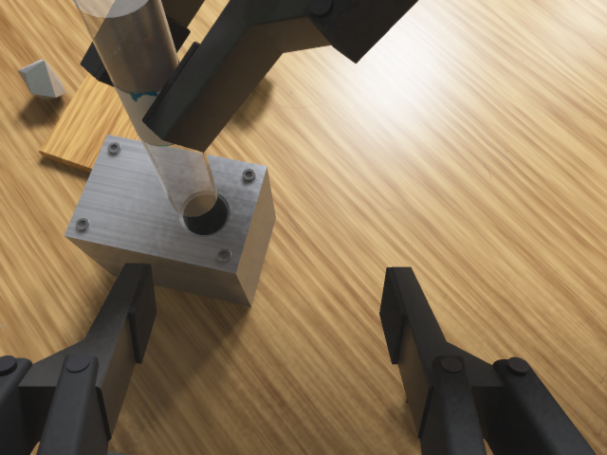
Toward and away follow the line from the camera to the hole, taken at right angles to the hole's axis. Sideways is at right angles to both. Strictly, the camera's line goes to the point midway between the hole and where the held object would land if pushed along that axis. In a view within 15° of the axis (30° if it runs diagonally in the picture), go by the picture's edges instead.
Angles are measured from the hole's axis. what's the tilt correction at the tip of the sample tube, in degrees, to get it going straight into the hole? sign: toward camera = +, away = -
-1.8°
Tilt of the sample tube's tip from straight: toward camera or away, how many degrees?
Toward, 1.8°
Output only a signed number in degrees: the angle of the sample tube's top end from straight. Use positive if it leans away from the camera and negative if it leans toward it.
1.8
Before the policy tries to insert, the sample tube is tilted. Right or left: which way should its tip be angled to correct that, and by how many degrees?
Right, 2.5 degrees
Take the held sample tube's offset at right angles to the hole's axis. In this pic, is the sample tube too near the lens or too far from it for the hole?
Too near
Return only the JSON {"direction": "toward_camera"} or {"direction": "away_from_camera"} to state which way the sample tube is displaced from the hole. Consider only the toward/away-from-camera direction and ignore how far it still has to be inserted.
{"direction": "toward_camera"}
